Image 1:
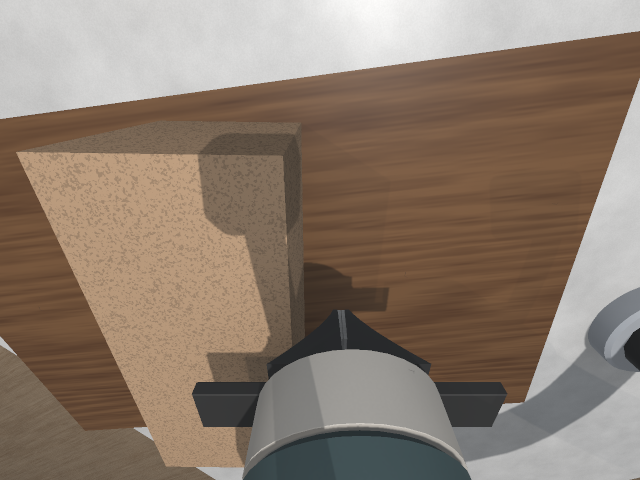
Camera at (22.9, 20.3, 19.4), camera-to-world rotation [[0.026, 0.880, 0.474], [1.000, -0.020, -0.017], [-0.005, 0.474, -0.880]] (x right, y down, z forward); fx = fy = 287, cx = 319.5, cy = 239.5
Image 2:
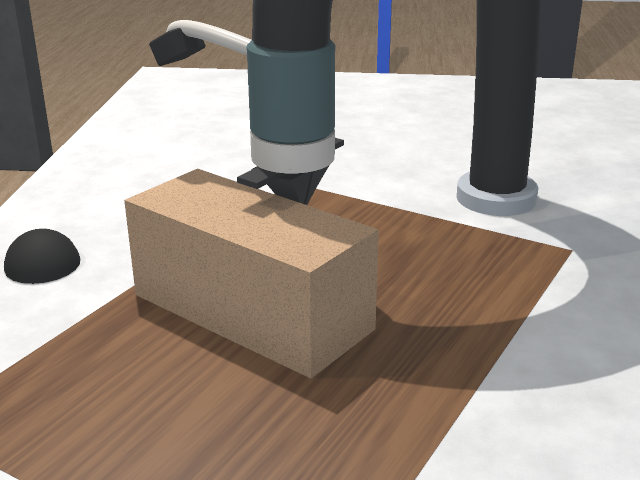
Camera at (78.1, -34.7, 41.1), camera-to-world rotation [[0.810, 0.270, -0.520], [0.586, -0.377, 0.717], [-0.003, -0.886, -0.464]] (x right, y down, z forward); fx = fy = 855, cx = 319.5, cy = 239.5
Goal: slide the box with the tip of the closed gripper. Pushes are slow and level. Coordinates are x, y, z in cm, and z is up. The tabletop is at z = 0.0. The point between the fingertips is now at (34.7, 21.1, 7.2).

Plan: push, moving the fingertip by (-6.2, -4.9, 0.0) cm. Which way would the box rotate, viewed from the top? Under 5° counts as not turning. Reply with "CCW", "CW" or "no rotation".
CCW

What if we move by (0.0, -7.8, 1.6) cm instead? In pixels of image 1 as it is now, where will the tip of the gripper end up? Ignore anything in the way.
(194, 344)

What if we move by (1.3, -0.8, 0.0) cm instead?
(326, 337)

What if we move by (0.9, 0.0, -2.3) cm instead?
(338, 306)

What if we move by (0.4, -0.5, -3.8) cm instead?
(330, 286)

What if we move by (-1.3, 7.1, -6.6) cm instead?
(431, 241)

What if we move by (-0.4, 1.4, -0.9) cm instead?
(362, 303)

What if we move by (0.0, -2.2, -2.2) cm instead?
(304, 296)

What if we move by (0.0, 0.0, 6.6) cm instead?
(350, 448)
